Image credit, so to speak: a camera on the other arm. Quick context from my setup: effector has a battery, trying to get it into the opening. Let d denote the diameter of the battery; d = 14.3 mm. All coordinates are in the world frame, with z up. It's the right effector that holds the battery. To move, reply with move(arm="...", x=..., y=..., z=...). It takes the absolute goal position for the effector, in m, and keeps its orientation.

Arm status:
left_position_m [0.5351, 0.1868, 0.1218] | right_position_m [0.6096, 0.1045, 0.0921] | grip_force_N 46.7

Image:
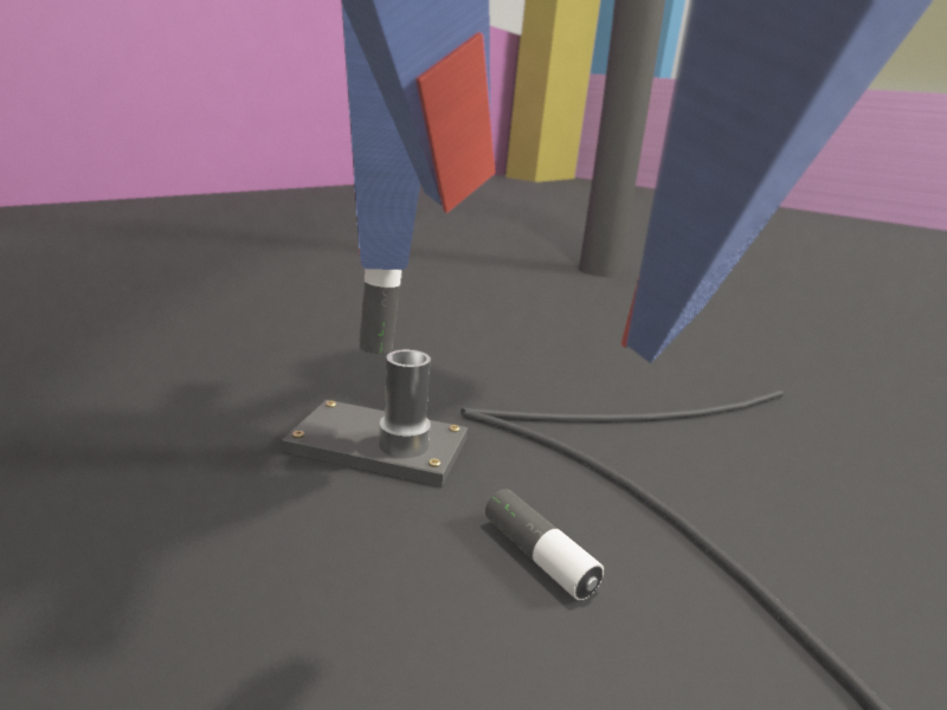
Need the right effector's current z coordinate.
0.0921 m
